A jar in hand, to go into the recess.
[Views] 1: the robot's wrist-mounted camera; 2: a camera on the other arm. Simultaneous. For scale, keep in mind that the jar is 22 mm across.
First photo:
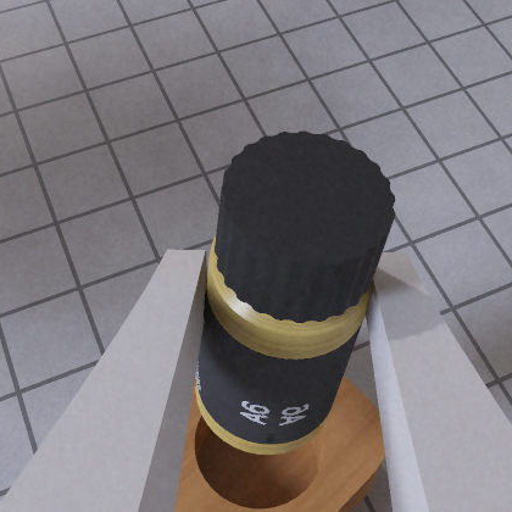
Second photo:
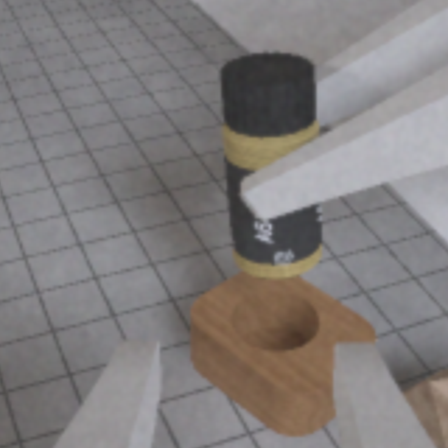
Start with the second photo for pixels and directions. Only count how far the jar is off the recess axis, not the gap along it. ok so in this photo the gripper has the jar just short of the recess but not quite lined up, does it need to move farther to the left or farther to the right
farther to the right
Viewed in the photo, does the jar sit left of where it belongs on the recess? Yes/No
Yes
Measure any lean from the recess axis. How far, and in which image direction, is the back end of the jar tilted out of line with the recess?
6° to the left
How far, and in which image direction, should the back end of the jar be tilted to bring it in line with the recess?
6° to the right
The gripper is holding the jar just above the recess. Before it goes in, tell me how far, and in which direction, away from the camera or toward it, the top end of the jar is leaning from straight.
4 degrees, away from the camera
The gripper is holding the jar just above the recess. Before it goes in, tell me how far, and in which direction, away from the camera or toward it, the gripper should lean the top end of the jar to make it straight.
4 degrees, toward the camera
